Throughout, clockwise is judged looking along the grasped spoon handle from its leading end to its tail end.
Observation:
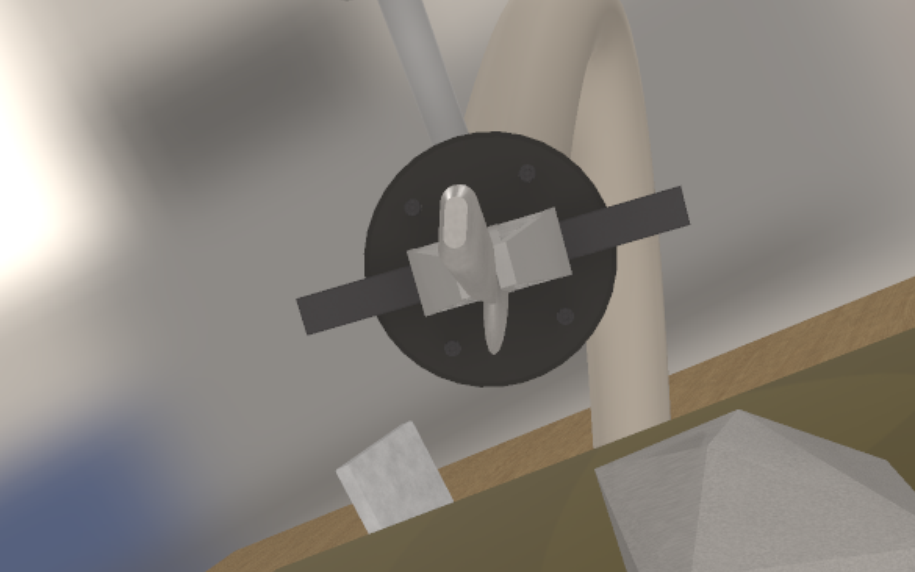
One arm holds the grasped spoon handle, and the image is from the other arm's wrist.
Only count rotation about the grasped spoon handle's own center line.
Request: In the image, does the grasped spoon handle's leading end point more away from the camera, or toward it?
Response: Toward
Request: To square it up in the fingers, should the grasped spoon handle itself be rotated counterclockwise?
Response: Yes
